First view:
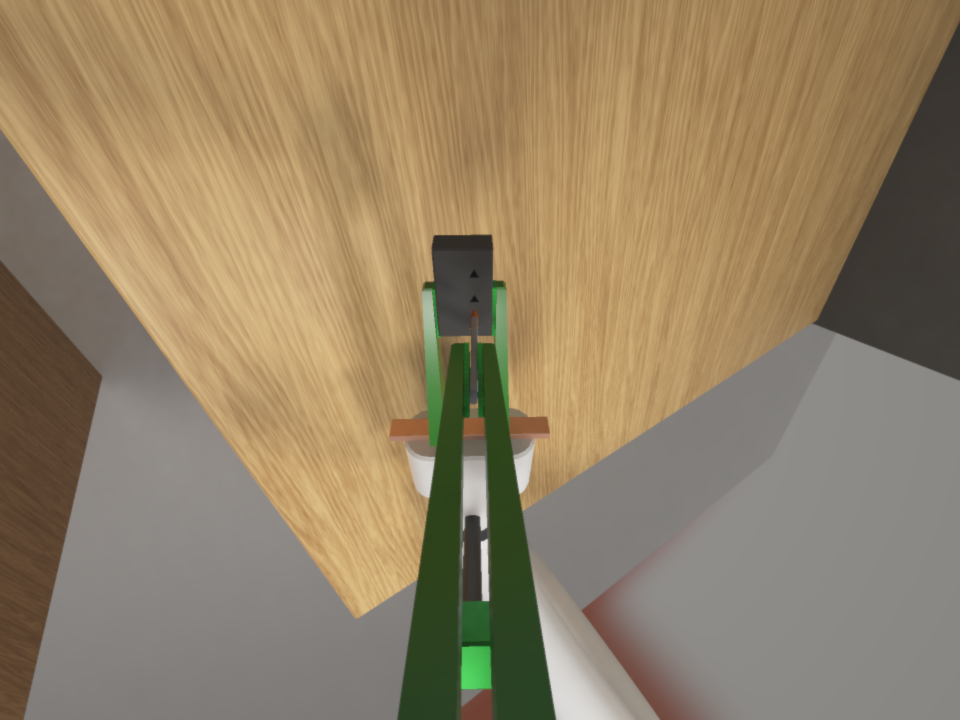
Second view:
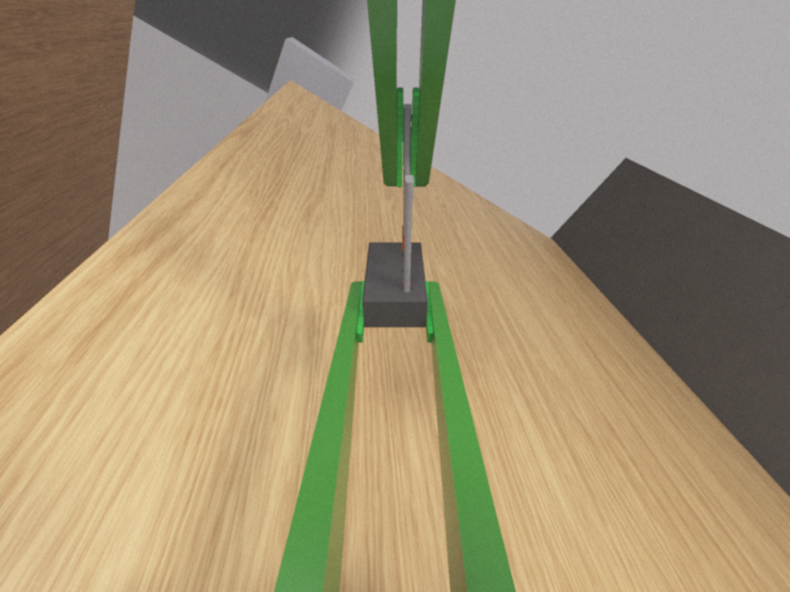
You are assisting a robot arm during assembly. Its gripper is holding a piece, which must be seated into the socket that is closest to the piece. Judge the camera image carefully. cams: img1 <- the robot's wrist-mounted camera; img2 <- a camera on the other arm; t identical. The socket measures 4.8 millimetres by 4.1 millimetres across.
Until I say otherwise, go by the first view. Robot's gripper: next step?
It's lined up and straight, so guide it straight in.
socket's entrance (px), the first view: [474, 299]
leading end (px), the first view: [474, 312]
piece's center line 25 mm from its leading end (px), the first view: [474, 343]
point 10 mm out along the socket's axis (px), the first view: [474, 310]
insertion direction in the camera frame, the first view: [-0.02, -0.63, 0.78]
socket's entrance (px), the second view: [405, 269]
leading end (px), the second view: [406, 249]
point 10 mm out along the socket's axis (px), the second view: [406, 251]
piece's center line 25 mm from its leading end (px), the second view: [406, 196]
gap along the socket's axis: 0.0115 m
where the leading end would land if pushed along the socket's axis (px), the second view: [405, 269]
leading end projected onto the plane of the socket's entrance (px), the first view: [474, 300]
